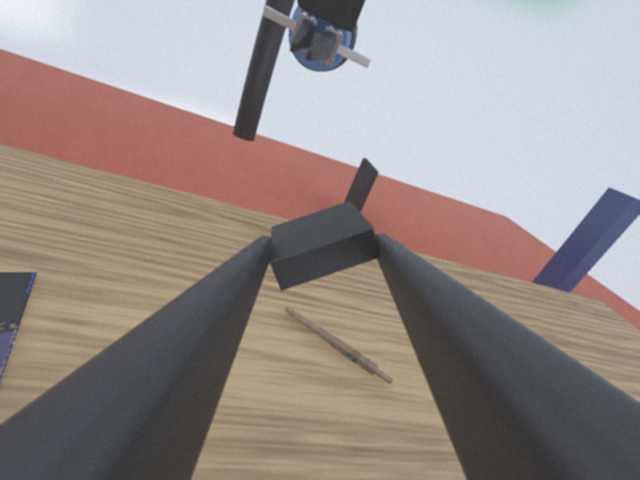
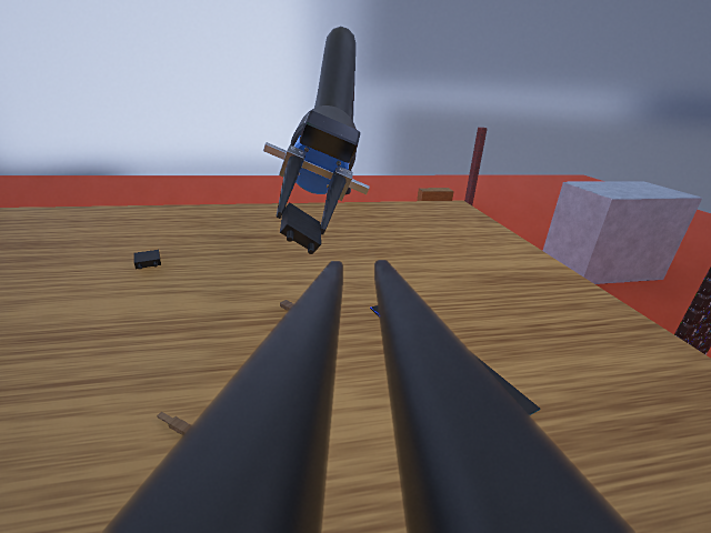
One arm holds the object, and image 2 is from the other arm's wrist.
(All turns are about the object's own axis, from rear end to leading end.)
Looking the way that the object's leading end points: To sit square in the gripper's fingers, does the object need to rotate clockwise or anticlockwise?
clockwise

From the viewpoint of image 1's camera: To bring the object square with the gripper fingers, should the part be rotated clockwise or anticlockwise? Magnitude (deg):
clockwise, 16°
